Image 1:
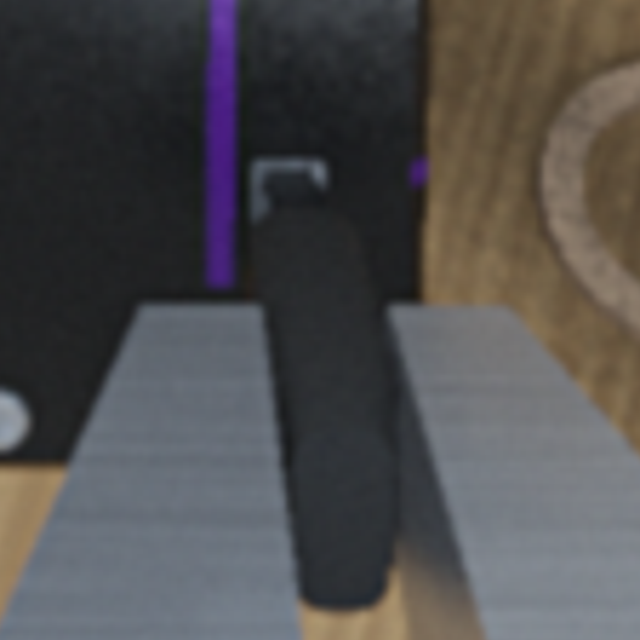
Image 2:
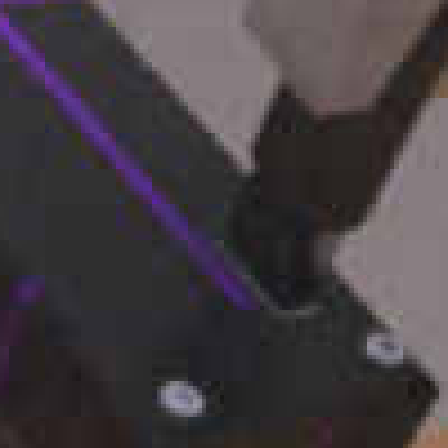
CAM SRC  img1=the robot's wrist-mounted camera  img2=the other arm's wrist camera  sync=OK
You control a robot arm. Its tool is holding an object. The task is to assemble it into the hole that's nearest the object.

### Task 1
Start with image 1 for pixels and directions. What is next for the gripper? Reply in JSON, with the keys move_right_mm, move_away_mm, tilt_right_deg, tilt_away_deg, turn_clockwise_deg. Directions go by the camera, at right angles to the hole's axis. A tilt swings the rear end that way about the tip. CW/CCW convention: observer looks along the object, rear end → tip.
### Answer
{"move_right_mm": 0.0, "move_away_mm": 0.0, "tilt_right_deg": 0, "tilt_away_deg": 0, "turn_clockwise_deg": 0}
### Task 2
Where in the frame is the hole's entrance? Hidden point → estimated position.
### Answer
[287, 239]
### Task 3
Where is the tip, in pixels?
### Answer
[287, 239]
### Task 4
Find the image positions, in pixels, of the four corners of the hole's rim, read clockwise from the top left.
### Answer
[258, 164], [318, 164], [316, 313], [256, 313]
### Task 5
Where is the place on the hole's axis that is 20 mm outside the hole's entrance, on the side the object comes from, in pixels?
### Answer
[310, 356]
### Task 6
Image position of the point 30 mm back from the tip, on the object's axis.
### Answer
[325, 433]
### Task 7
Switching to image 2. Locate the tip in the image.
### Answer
[264, 274]
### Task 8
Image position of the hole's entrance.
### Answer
[264, 275]
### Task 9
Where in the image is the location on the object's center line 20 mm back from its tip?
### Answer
[333, 128]
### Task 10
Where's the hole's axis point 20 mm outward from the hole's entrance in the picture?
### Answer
[333, 130]
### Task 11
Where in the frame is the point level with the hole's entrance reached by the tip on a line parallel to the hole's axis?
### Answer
[263, 275]
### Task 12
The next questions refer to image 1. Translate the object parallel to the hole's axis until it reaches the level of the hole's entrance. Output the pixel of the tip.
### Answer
[287, 238]
